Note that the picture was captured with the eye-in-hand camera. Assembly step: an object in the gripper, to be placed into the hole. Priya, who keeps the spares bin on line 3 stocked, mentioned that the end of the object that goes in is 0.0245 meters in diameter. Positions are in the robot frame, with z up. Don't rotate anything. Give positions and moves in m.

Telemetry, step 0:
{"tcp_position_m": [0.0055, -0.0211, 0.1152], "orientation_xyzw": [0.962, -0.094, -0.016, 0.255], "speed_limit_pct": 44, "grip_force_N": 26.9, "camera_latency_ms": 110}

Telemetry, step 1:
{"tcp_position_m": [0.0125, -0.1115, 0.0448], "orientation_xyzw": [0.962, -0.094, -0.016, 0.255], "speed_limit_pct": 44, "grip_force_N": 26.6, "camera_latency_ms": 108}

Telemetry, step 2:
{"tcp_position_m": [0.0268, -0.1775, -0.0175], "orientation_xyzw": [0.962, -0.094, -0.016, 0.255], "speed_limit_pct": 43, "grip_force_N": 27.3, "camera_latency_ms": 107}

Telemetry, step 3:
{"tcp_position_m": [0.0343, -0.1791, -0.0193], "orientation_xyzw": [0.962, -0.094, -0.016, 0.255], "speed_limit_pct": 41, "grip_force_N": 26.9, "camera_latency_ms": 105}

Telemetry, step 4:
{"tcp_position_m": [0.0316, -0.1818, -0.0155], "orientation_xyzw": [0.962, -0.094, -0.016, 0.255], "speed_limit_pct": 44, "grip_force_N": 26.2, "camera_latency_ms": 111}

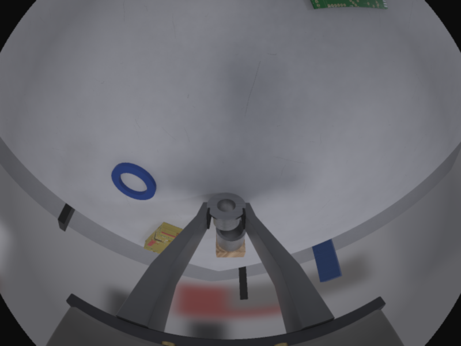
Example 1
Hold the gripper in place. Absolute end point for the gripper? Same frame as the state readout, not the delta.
[0.0316, -0.1818, -0.0155]
